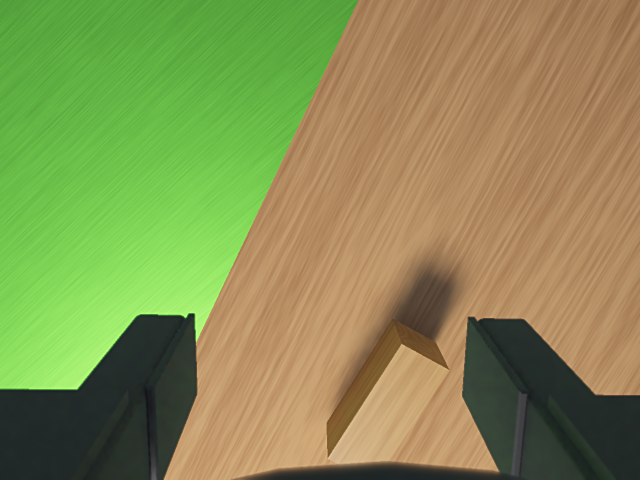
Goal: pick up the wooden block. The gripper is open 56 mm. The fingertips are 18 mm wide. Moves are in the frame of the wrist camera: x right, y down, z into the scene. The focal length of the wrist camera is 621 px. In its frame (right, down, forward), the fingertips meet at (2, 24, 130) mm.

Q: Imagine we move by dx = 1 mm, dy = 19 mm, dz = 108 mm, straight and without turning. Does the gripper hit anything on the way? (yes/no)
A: yes

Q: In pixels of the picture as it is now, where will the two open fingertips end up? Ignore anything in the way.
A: (255, 351) and (401, 353)

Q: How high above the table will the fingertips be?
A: 8 mm

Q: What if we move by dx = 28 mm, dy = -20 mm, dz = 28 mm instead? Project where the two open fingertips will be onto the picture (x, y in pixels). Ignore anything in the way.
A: (328, 255) and (547, 258)

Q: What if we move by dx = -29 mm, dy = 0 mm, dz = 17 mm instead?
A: (88, 340) and (326, 343)
